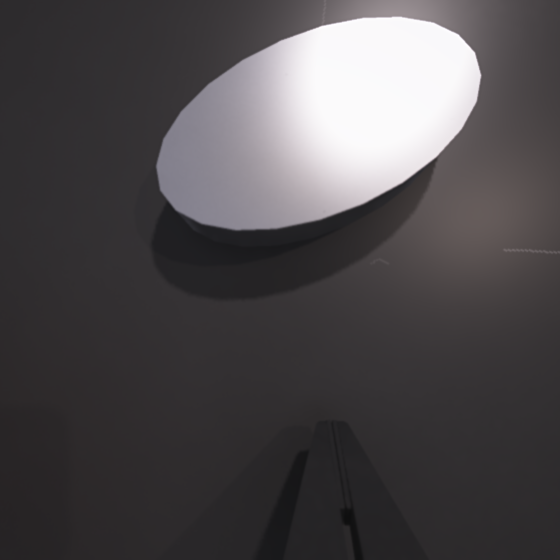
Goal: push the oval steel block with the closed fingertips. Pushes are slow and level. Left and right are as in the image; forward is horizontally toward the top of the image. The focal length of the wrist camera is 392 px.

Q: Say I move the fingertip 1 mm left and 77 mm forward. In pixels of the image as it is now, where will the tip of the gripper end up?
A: [322, 155]

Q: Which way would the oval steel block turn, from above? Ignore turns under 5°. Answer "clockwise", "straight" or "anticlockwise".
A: straight
